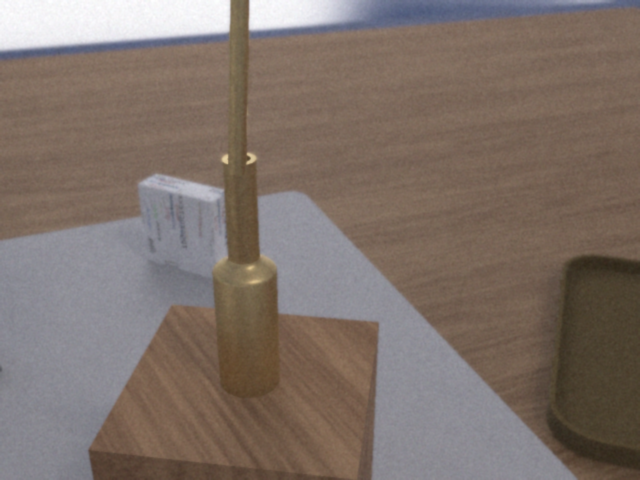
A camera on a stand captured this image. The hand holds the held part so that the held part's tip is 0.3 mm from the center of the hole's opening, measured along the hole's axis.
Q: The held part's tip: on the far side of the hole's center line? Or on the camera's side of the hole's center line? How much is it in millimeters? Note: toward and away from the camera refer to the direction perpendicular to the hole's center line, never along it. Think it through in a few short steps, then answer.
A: Tip at (237, 171), hole at (239, 158)
Gap along the axis ≈ 0.3 mm
Pushed straight in, it lands at (237, 173)
Its miss has a component of 14.3 px towards the camera
Scale that way ≈ 1.43 px/mm
Offset = 14.3 / 1.43 = 10.0 mm
Answer: 10.0 mm to the camera's side

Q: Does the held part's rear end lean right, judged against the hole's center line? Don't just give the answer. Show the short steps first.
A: Tip at (237, 171)
30 mm back along its center line: (238, 58)
If it were straight, that would be at (231, 59)
The difference has a component of 7.6 px right
At about 4.07 px/mm, that's 7.6 / 4.07 = 1.9 mm
Its rear end leans asin(1.9 / 30) = 4° that way, so its tip points left
Answer: yes

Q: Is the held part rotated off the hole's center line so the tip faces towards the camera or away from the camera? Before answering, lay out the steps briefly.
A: If it were straight, the held part would be seen about 67° from end-on
It's seen about 69° from end-on
Its rear end leans 69 - 67 = 2° away from the camera, so its tip points towards the camera
Answer: towards
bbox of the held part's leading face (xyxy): [227, 168, 246, 175]
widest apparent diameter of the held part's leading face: 19 px
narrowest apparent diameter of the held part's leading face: 7 px
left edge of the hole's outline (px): (227, 159)
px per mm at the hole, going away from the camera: 1.4
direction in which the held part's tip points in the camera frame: [-0.06, 0.90, 0.44]
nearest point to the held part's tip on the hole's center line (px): (239, 157)
